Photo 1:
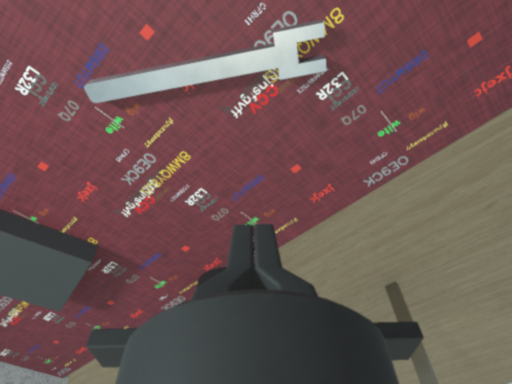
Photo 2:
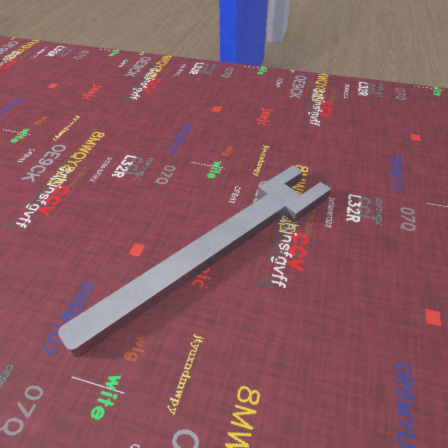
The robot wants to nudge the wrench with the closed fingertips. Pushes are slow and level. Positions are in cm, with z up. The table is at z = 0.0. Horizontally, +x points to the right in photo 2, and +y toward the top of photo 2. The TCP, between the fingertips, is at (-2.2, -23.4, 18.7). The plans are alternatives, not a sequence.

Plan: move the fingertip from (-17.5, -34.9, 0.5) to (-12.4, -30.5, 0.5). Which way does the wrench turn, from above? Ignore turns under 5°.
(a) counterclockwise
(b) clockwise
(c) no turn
c

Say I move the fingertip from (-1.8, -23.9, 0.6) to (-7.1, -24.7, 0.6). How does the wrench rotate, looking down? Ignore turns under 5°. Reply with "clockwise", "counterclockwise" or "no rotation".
no rotation

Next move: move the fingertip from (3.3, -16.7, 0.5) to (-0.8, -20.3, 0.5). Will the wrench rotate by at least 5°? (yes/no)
no

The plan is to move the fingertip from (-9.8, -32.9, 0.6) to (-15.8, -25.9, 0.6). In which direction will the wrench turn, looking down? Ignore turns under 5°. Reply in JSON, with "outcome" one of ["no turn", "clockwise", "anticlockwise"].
{"outcome": "clockwise"}

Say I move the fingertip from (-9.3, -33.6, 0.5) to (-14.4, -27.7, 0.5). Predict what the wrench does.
It slides, and turns clockwise by about 20° (seen from above).

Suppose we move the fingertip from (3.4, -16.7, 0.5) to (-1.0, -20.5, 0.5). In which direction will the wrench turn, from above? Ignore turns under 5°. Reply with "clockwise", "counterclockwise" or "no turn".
no turn

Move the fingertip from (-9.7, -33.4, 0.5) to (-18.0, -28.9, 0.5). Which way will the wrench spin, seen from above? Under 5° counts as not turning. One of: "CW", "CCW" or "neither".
CW

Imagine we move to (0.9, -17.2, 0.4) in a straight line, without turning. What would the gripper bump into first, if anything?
The wrench

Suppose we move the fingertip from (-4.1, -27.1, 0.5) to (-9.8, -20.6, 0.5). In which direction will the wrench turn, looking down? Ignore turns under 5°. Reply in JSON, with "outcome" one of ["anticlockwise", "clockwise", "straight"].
{"outcome": "clockwise"}

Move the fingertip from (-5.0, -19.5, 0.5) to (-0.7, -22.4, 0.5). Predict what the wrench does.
It slides, and turns clockwise by about 15° (seen from above).

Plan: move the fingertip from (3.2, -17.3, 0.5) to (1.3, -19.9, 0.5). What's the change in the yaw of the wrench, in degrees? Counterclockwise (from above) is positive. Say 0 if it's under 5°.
0
